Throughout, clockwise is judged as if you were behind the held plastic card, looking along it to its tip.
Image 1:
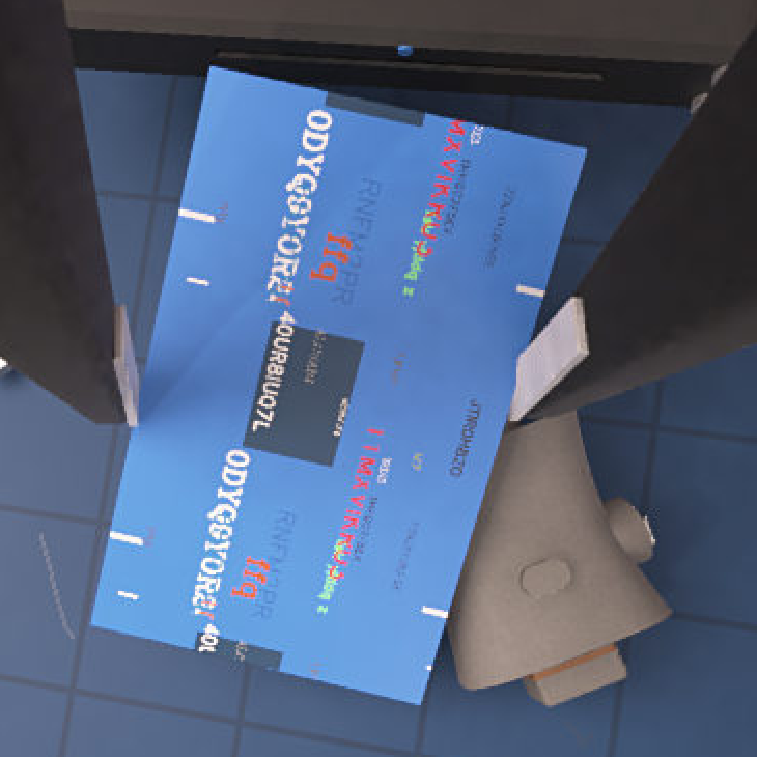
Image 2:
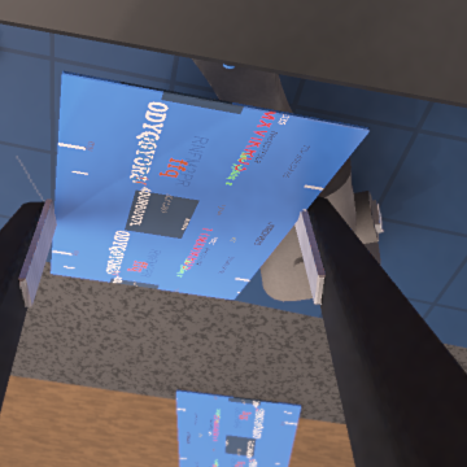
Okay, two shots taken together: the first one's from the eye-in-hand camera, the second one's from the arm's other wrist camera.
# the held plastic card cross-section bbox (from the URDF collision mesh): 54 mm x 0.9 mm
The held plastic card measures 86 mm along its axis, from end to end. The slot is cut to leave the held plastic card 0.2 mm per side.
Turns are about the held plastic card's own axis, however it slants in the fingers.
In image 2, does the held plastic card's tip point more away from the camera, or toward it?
Toward

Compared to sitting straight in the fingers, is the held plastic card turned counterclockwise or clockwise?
Counterclockwise

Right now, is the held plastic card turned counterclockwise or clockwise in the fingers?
Counterclockwise
